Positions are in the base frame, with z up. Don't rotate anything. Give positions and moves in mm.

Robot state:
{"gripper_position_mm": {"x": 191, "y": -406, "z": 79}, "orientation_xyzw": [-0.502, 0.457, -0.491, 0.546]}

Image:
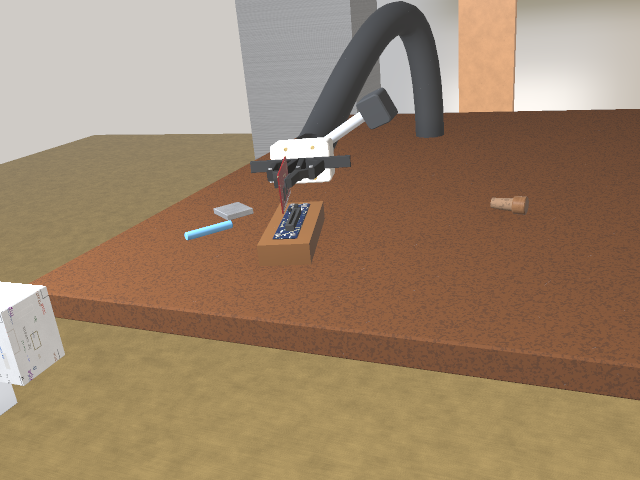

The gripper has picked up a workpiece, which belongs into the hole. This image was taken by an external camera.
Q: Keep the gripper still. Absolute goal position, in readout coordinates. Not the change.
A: {"x": 191, "y": -406, "z": 79}
